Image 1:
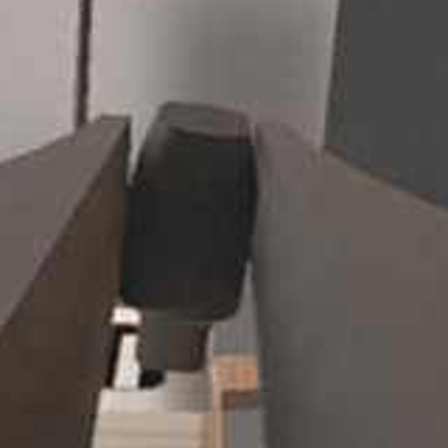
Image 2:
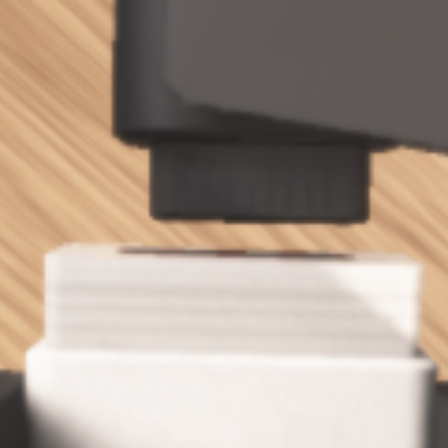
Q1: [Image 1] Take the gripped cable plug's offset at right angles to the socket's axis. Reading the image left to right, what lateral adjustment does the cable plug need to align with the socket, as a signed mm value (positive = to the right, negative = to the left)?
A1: -4.6 mm
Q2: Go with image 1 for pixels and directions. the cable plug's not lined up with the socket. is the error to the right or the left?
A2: to the right
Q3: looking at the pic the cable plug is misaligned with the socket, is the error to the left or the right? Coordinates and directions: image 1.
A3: to the right
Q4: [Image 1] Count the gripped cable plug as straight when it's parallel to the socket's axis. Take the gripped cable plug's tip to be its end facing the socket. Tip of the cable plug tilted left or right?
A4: Left
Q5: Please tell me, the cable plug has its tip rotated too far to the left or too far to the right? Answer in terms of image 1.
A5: Too far to the left.
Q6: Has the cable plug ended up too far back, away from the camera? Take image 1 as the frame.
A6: No
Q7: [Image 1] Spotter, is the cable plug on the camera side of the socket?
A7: Yes
